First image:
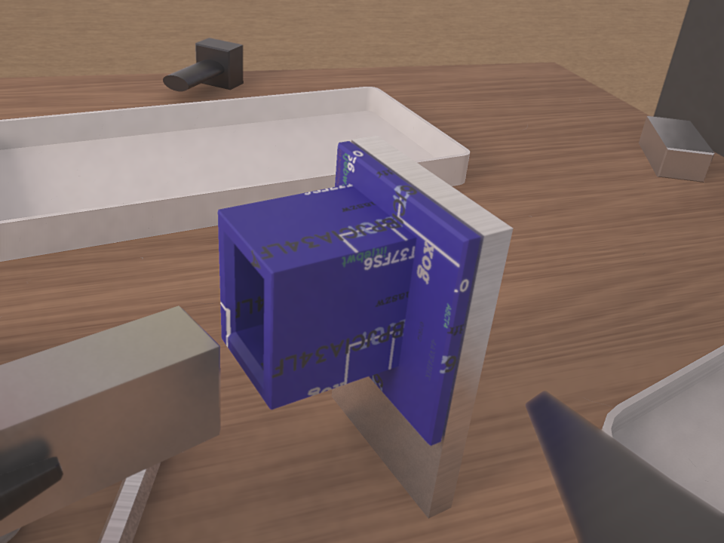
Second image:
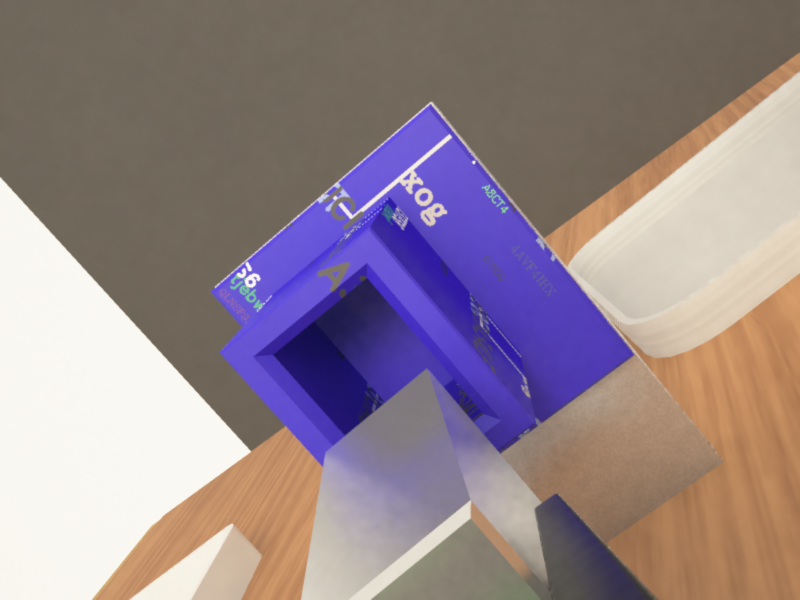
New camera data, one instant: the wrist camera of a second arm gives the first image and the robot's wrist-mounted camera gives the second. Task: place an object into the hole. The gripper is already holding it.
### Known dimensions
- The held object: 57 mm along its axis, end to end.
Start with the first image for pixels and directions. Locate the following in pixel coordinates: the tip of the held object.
(202, 369)

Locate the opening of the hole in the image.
(243, 310)

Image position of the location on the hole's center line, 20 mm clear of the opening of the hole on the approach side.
(166, 330)

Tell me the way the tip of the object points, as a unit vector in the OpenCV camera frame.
[0.76, -0.27, 0.59]

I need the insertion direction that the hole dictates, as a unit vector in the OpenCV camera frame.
[0.85, -0.22, 0.47]

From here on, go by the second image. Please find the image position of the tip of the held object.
(437, 479)

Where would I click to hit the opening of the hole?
(377, 388)

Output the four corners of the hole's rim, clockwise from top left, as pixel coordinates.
(270, 358), (365, 280), (484, 418), (388, 490)

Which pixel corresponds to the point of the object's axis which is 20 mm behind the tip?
(449, 530)

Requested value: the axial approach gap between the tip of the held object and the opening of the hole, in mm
12.0

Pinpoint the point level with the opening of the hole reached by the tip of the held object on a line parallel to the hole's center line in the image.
(439, 447)

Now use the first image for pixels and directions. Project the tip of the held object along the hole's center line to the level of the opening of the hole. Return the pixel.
(245, 356)

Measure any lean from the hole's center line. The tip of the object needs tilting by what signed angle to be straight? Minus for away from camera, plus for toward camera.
+8°

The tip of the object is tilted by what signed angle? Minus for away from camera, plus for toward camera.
-8°

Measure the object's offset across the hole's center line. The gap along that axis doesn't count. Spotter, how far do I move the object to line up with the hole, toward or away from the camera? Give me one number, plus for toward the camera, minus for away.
+8.2 mm

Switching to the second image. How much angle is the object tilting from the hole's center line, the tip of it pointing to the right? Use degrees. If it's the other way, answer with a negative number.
-5

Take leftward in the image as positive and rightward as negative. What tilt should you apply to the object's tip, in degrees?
-5°
